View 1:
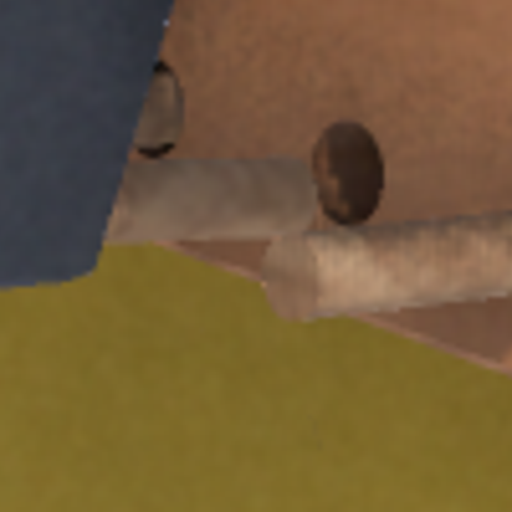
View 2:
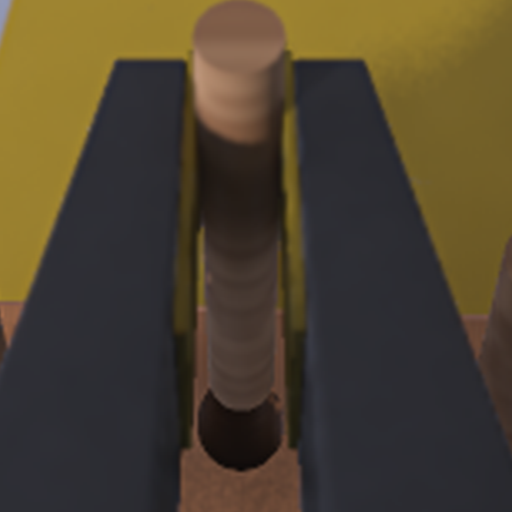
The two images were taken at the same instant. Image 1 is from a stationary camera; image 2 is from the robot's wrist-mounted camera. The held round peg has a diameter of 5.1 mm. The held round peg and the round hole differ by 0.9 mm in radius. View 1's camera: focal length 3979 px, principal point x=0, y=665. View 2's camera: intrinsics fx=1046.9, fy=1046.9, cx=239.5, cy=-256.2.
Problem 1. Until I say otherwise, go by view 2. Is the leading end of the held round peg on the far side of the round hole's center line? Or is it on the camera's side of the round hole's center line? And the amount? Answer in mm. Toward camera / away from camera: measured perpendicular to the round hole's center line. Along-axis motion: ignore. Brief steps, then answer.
View 2: tip at x=241, y=374, round hole at x=240, y=421
View 1: tip at x=290, y=196, round hole at x=347, y=173
Let g be the gap along the axis, d the offset away from view 2's camera, and s the offset to the right in view 2
s ≈ 0.0 mm
In view 2 it looks 3.0 mm out along the axis: 0.41 g + 0.91 d = 3.0
In view 1 it looks 3.7 mm out along the axis: 0.74 g + 0.17 d + 0.65 s = 3.7
Solving: g = 4.7 mm, d = 1.2 mm
Answer: Far side, 1.2 mm
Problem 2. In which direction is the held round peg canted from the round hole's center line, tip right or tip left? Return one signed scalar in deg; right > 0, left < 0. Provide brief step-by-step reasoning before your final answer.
Tip at x=241, y=374
30 mm back along its center line: x=239, y=143
If it were straight, that would be at x=241, y=122
The difference has a component of 1.9 px left
At about 16.45 px/mm, that's 1.9 / 16.45 = 0.1 mm
Its tail end leans asin(0.1 / 30) = 0° that way
Answer: 0
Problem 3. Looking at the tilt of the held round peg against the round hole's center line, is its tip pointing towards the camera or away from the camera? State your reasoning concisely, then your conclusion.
Tip at x=241, y=374
30 mm back along its center line: x=239, y=143
If it were straight, that would be at x=241, y=122
The difference has a component of 20.6 px towards the camera
At about 14.04 px/mm, that's 20.6 / 14.04 = 1.5 mm
Its tail end leans asin(1.5 / 30) = 3° that way, so its tip points away from the camera
Answer: Away
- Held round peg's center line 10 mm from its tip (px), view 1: x=173, y=200
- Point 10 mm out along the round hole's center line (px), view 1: x=231, y=184
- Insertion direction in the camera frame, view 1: [0.79, -0.14, 0.60]
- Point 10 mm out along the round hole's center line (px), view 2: x=240, y=354
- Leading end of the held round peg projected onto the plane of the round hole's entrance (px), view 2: x=241, y=405
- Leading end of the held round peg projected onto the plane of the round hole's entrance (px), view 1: x=345, y=191
